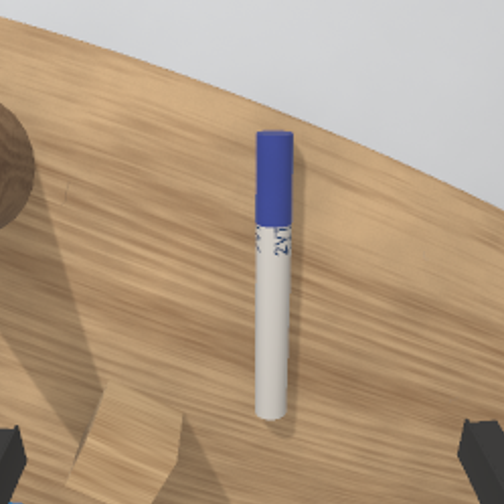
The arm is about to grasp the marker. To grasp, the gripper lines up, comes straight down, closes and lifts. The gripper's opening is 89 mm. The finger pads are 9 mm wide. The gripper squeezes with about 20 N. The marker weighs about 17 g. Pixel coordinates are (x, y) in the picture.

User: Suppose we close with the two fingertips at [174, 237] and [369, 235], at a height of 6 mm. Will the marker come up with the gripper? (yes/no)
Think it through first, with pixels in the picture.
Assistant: Way in: clear.
The fingers overlap it by 10 mm from their tips.
Width at the pads: 15 mm
Once gripped, the pads press on it head-on.
Weight: about 17 g
Center of mass: [272, 284], 22 mm horizontally from the middle of where it's gripped
The pads can hold that.
Answer: yes
